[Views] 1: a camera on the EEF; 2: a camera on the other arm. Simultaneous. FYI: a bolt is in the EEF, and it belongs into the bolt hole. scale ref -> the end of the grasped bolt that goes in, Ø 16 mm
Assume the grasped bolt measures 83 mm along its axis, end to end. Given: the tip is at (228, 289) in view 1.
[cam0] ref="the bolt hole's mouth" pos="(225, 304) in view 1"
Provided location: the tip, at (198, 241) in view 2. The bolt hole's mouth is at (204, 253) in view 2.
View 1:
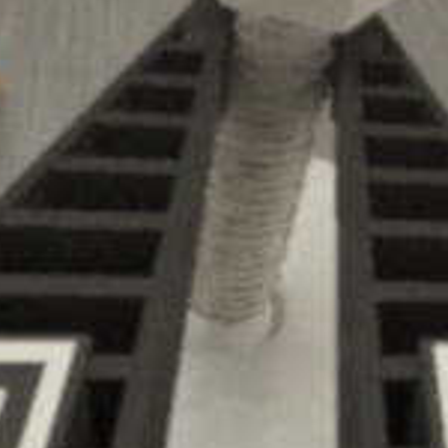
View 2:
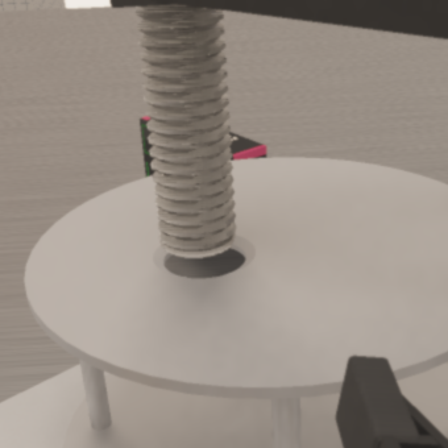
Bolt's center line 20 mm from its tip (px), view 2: (190, 146)
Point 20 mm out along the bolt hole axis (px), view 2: (197, 160)
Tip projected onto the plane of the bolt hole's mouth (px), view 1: (226, 298)
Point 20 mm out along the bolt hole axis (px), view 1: (242, 228)
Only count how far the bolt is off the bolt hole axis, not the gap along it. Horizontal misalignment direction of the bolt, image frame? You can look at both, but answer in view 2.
left
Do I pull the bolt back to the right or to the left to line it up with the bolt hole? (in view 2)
right
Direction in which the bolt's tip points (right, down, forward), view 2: [0.04, 0.86, 0.51]
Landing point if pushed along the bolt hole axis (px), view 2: (199, 253)
